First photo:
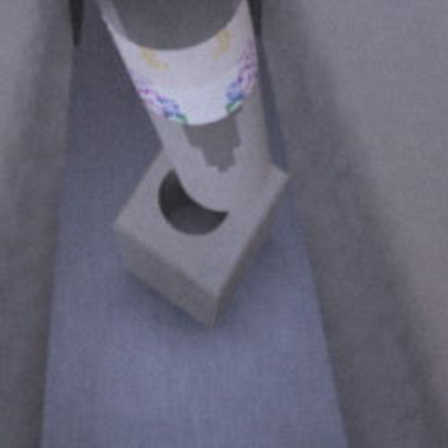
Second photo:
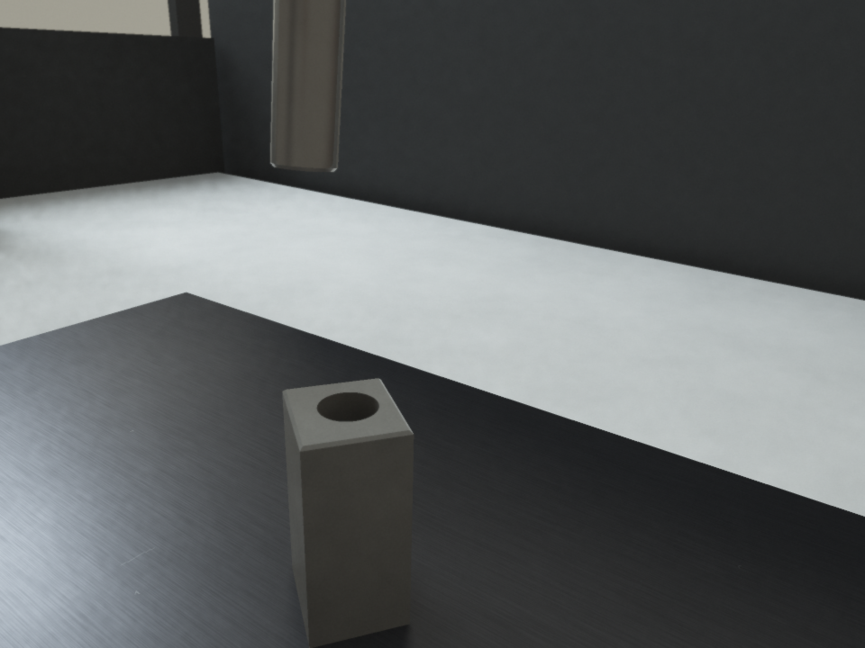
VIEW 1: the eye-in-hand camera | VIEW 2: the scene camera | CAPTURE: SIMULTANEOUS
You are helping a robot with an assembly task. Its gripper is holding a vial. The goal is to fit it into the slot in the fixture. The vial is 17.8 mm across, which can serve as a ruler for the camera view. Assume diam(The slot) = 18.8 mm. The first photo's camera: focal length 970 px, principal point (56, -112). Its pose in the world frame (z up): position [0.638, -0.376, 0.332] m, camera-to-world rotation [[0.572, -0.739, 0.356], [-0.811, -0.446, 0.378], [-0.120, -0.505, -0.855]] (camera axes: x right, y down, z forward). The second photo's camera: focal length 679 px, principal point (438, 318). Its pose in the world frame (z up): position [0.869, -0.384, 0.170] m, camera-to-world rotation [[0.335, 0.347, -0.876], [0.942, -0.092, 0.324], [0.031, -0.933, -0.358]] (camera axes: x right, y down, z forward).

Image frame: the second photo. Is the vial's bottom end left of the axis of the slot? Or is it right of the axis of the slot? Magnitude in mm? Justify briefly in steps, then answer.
Lower end at (304, 168), slot at (348, 406)
Gap along the axis ≈ 70.5 mm
Pushed straight in, it lands at (313, 402)
Its miss has a component of 34.8 px left
Scale that way ≈ 3.34 px/mm
Offset = 34.8 / 3.34 = 10.4 mm
Answer: 10.4 mm left
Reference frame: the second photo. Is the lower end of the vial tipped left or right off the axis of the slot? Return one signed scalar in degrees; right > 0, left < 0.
-4
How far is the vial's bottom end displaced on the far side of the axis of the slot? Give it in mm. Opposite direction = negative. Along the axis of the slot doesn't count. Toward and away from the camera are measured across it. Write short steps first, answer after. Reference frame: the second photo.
The second photo: lower end at (304, 168), slot at (348, 406)
The first photo: lower end at (223, 165), slot at (194, 198)
Let g be the gap along the axis, d the offset away from the second photo's camera, and s the offset to the right in the second photo
s ≈ -10.4 mm
In the second photo it looks 63.6 mm out along the axis: 0.88 g + 0.47 d + 0.01 s = 63.6
In the first photo it looks 6.4 mm out along the axis: 0.22 g - 0.73 d + 0.64 s = 6.4
Solving: g = 70.6 mm, d = 3.4 mm
Answer: 3.4
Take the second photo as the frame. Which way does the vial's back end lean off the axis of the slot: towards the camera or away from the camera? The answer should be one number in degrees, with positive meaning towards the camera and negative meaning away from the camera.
-4
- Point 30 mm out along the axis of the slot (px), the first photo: (194, 168)
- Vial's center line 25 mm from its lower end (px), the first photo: (212, 127)
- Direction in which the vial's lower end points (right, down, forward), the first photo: [0.22, 0.50, 0.84]
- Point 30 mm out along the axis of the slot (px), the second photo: (346, 313)
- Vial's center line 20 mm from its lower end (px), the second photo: (306, 90)
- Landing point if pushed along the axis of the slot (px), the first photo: (216, 237)
